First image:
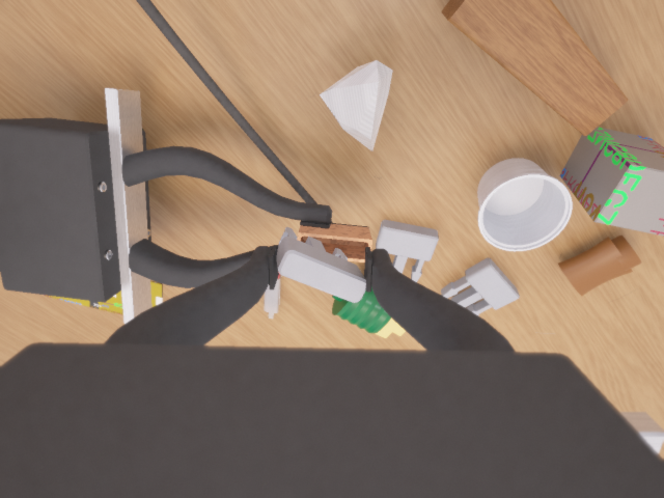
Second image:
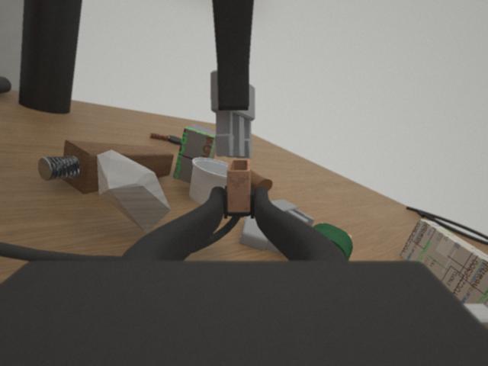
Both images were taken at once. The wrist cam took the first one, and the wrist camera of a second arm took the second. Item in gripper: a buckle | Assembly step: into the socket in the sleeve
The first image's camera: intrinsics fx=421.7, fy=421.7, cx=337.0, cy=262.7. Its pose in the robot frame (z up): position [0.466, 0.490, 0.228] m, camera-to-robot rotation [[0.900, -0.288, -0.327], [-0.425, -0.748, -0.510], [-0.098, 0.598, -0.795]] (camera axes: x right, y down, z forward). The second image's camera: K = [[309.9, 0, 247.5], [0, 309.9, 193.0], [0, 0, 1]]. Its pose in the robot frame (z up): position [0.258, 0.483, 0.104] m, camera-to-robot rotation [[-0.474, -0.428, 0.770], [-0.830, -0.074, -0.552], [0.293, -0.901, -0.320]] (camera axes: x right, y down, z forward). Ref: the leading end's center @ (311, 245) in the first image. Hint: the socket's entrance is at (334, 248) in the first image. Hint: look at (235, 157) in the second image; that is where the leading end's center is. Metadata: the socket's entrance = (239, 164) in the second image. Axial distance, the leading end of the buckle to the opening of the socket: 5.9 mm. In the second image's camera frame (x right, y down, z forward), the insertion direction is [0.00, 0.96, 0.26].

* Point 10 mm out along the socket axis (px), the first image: (334, 254)
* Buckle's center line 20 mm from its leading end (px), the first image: (317, 260)
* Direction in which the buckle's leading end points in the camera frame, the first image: [-0.19, -0.36, 0.91]
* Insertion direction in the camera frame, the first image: [0.00, -0.35, 0.94]
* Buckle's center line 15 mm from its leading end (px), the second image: (234, 127)
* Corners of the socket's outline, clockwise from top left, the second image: (232, 160), (247, 160), (247, 170), (229, 170)
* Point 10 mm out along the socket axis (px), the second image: (239, 146)
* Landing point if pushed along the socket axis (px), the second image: (235, 168)
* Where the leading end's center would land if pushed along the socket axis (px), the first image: (311, 241)

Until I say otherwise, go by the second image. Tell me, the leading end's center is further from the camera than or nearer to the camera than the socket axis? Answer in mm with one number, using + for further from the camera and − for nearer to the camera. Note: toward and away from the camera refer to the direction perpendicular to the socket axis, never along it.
-11.0

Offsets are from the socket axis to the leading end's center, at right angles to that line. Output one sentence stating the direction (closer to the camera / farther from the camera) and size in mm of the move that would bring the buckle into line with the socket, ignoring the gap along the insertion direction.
Move it 11.0 mm farther from the camera.

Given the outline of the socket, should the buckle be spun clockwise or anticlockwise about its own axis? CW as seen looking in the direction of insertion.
Anticlockwise

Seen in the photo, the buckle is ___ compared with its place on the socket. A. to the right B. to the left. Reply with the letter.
B

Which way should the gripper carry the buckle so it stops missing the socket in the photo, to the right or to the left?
It should carry it to the right.

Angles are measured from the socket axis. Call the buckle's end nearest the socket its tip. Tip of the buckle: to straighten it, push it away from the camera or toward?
Away

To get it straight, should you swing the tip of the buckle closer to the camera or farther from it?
farther

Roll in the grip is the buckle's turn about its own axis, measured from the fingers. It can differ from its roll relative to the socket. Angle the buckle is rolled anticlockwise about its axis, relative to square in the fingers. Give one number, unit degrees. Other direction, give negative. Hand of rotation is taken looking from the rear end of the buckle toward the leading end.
-26
